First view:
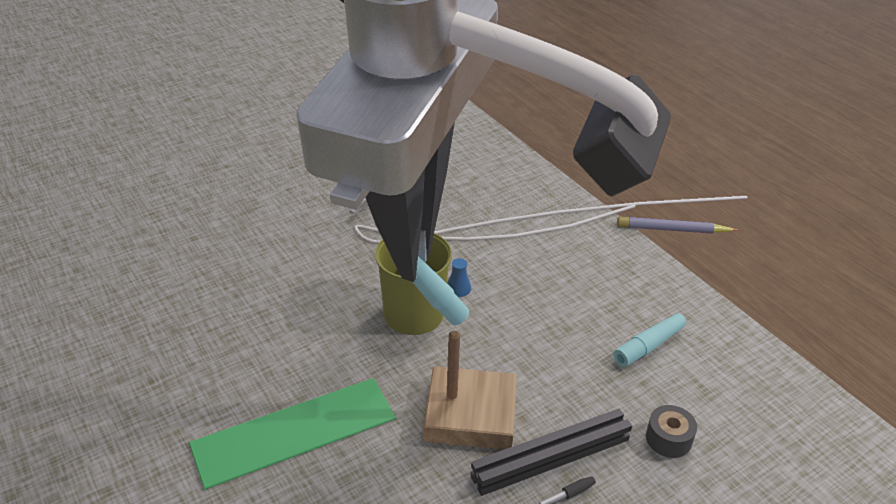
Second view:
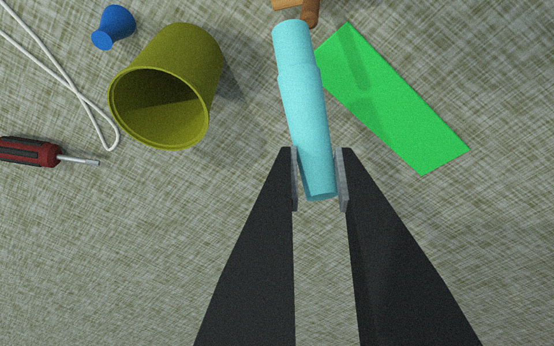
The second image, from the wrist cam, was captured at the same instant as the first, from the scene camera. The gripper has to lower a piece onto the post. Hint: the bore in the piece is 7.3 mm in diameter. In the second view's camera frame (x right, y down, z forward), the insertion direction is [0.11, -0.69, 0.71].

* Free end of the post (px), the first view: x=454, y=333
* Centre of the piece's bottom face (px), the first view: x=459, y=316
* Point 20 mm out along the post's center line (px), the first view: x=455, y=308
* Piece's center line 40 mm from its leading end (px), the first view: x=422, y=276
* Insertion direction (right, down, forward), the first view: [-0.02, 0.77, 0.64]
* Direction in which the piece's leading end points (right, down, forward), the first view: [0.53, 0.61, 0.59]
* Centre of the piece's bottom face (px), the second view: x=289, y=30
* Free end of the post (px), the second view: x=308, y=22
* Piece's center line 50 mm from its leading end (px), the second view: x=315, y=160
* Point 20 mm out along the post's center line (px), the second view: x=305, y=47
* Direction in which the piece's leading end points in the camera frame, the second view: [-0.16, -0.95, 0.27]
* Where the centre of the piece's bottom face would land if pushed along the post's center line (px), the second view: x=292, y=20
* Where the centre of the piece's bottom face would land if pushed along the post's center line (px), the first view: x=458, y=326

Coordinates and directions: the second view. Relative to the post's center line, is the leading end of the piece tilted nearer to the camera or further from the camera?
Nearer

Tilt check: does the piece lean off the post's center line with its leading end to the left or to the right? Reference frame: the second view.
Left

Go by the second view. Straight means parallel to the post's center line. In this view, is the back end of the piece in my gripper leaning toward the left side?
No

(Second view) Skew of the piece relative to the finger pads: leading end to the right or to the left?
Left

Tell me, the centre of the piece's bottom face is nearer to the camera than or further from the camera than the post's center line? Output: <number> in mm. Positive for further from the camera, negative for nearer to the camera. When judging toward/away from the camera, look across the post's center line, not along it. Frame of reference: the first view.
6

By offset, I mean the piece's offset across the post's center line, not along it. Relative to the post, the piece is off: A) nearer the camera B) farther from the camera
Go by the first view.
B
